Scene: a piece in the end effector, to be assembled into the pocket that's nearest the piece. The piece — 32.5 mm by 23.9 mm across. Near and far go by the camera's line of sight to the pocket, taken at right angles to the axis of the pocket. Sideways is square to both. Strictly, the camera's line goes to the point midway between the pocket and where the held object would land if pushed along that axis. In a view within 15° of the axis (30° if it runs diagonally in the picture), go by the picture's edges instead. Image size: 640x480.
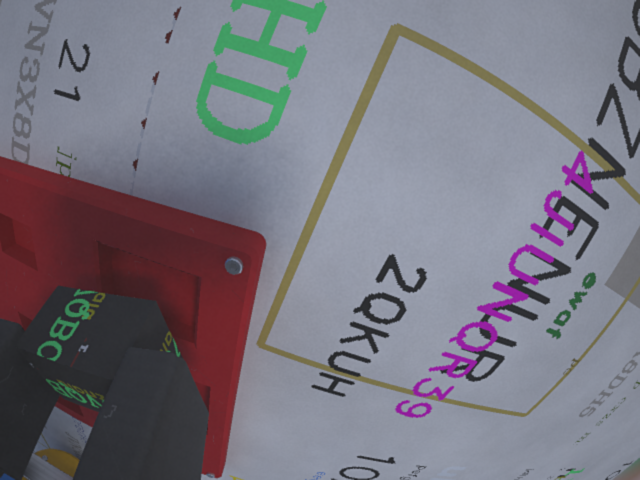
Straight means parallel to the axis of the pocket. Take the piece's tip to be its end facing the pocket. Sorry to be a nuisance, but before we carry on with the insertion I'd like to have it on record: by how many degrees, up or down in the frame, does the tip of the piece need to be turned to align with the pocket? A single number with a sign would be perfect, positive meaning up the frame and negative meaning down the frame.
-9°

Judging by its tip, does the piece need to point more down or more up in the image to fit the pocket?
down

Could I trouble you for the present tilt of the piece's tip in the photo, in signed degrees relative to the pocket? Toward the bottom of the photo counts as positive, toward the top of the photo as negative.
-9°

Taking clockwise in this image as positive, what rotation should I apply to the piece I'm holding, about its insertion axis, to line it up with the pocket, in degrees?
+14°
